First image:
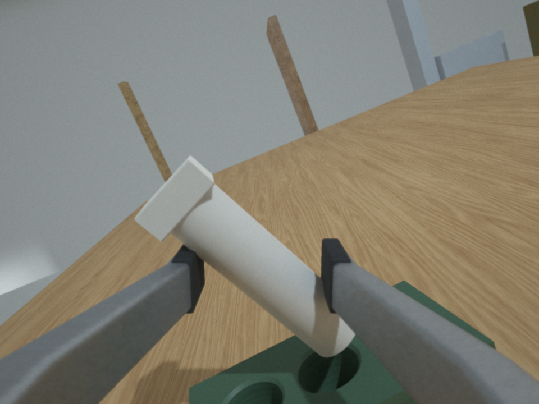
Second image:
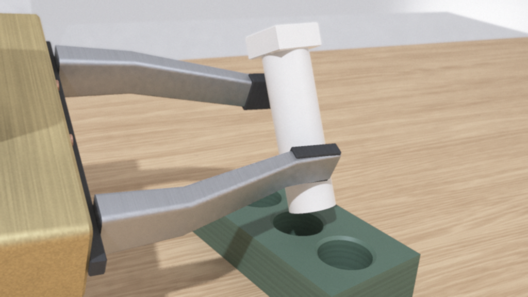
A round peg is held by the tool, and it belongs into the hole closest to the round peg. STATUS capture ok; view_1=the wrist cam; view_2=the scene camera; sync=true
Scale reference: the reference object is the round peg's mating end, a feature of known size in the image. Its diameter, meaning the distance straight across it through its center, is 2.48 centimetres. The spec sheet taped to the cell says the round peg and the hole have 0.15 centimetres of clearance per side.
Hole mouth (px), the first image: [326, 365]
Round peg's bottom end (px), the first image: [336, 330]
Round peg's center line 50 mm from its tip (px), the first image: [251, 258]
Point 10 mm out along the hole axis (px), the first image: [318, 346]
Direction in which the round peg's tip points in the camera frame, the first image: [0.72, 0.65, 0.24]
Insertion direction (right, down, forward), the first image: [0.38, 0.90, 0.24]
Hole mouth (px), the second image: [298, 221]
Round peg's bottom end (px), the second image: [312, 207]
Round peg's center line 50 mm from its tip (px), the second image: [295, 113]
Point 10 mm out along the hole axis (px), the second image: [299, 204]
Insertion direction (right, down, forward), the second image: [-0.06, 0.92, 0.39]
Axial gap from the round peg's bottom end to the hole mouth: 13.0 mm
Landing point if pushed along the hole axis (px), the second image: [310, 229]
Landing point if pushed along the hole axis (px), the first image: [346, 355]

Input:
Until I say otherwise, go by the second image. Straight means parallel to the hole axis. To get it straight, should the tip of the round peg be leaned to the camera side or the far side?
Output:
Lean it 18.6° to the far side.

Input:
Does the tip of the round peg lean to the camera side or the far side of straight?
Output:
It leans to the camera side, by 18.6°.

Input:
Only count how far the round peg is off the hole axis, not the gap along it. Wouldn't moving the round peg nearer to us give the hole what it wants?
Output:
No

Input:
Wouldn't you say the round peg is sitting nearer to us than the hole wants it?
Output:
Yes

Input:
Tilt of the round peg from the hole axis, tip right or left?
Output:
Right

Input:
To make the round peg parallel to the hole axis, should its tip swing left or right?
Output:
Left

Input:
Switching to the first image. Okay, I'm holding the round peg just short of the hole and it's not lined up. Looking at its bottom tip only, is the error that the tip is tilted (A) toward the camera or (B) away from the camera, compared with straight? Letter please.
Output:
B

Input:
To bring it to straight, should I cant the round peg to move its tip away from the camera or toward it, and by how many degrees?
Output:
Tip toward the camera, 1.7°
